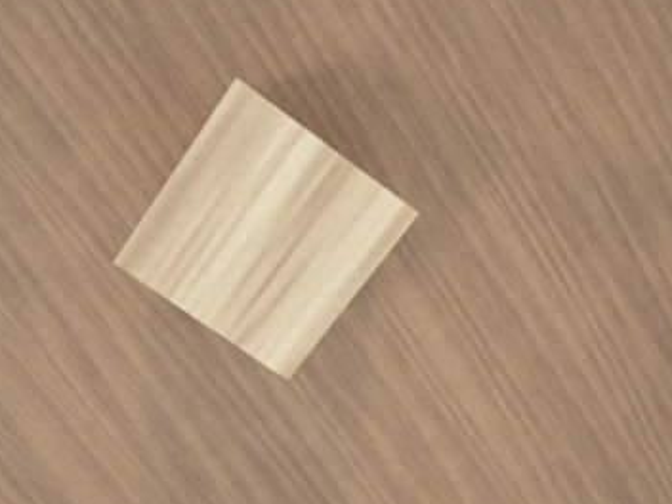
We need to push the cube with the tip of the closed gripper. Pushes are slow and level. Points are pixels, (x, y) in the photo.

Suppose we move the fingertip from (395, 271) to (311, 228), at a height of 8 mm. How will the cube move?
It slides along with almost no turn.
